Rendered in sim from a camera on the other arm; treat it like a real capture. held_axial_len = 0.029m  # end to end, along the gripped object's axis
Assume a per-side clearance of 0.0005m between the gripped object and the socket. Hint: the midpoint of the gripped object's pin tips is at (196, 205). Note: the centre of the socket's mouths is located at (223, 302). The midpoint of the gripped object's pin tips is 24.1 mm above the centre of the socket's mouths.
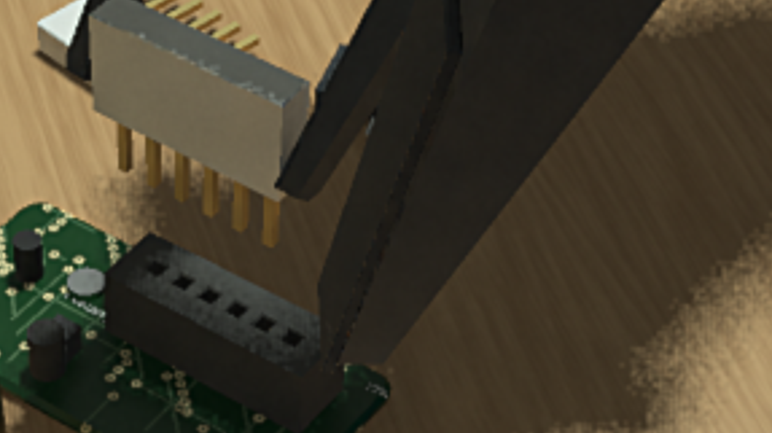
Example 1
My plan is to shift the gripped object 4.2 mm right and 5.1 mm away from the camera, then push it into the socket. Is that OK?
Not yet. Tilt the gripped object's back end 2.4 degrees away from the camera, pivoting on its leading end. Then make that move, and slide it straight in.
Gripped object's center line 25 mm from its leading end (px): (197, 68)
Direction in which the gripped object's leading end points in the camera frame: [0.06, 0.63, 0.78]
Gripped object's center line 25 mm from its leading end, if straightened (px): (198, 63)
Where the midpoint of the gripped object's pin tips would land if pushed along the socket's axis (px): (195, 325)
